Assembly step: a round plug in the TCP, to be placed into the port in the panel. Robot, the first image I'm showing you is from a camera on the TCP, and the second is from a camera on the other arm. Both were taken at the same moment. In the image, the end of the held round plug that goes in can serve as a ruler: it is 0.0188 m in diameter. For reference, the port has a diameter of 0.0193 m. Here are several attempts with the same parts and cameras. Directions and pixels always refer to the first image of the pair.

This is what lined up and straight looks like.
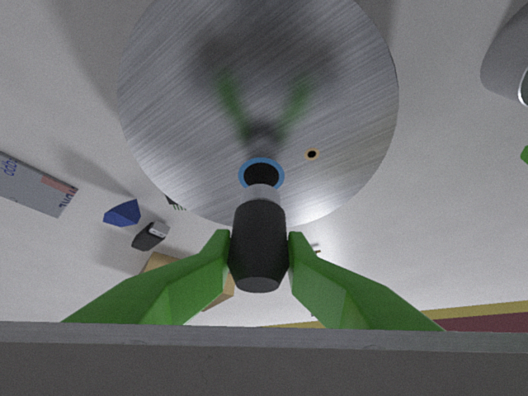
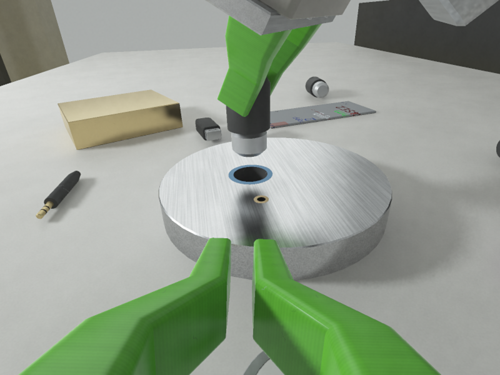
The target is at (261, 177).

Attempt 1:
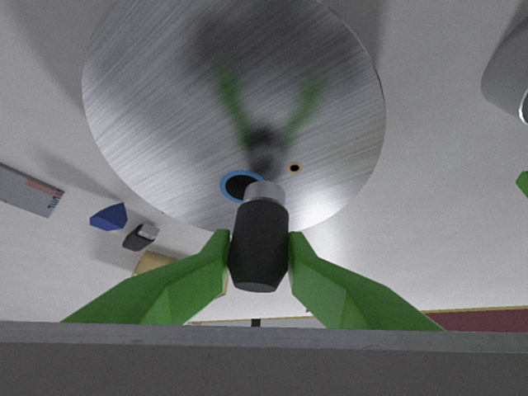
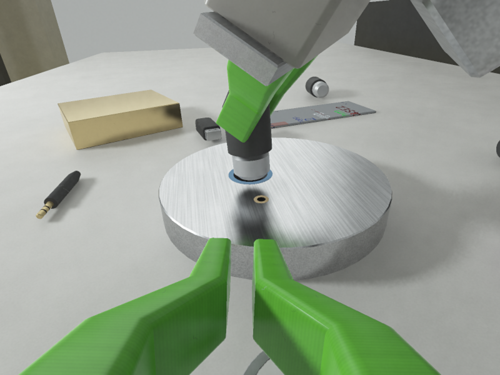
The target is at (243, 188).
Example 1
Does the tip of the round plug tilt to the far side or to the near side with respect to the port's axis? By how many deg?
5° to the near side

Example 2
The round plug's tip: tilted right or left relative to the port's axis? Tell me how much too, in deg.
2° right
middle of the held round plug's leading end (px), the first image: (265, 189)

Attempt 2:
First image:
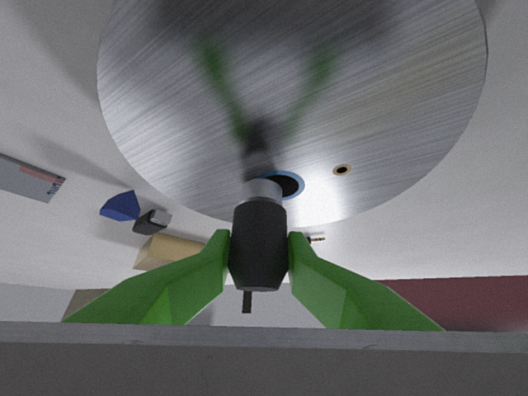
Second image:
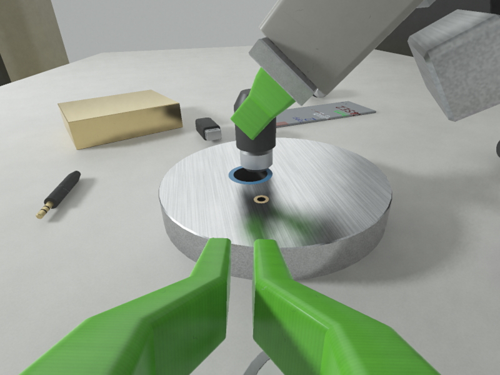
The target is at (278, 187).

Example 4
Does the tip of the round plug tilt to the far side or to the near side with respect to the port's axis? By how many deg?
0°

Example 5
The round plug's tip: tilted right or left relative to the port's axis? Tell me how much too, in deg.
0°
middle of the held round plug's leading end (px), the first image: (261, 186)

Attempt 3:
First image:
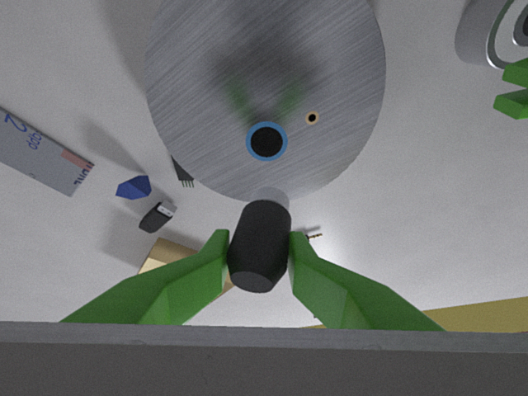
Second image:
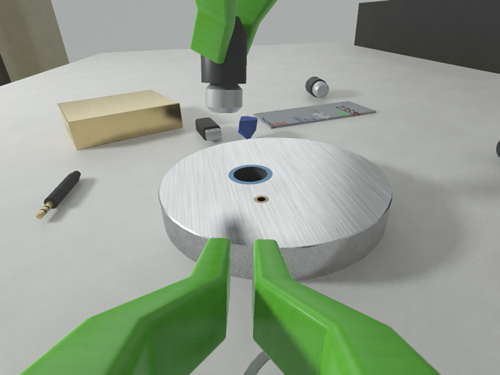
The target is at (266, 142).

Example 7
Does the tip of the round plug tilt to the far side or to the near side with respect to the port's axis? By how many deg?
0°

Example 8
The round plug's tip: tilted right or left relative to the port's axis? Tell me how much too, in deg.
10° right
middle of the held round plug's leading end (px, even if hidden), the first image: (271, 198)
